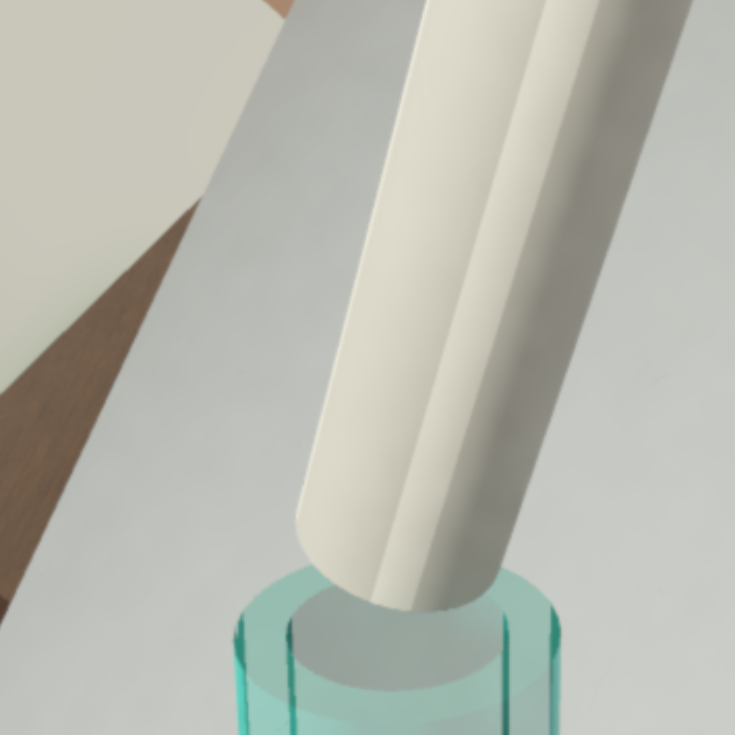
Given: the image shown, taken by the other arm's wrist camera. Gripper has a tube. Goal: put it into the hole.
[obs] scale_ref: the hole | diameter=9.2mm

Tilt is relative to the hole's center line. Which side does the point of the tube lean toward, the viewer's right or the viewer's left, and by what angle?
The viewer's left, 14°

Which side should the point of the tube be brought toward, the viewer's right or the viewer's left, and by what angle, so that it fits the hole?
The viewer's right, 14°

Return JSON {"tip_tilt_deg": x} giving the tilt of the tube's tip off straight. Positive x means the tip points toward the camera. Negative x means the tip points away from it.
{"tip_tilt_deg": -12}

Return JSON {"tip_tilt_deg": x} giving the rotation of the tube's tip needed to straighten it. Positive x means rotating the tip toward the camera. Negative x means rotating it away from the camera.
{"tip_tilt_deg": 12}

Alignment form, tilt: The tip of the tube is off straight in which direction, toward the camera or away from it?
The tip is off straight by 12° away from the camera.
